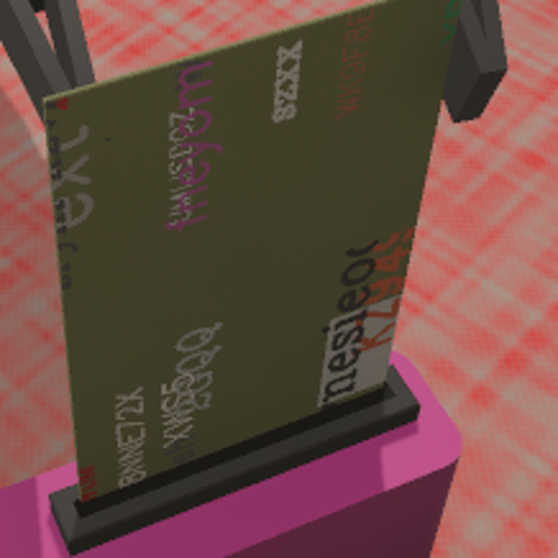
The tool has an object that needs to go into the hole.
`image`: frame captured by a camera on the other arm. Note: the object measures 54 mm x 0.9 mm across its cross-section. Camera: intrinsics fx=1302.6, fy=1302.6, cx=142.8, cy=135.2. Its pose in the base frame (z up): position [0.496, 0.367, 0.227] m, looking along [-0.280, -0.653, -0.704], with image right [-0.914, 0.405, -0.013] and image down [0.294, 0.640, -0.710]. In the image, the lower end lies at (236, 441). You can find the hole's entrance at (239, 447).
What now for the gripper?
Shift the object 0.1 cm closer to the camera. Then guide it straight in.
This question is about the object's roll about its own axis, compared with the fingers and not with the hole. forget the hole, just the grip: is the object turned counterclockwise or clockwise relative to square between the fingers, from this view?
counterclockwise
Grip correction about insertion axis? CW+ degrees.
+9°
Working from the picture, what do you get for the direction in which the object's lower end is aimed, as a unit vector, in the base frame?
[0.00, 0.00, -1.00]
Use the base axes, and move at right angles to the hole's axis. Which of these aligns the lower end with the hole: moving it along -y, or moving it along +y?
+y
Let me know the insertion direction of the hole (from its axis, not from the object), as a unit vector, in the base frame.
[0.00, 0.00, -1.00]
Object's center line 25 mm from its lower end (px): (242, 349)
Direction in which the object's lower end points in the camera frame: [0.01, 0.71, 0.70]
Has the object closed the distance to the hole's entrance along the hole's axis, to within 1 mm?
Yes
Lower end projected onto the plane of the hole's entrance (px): (236, 441)
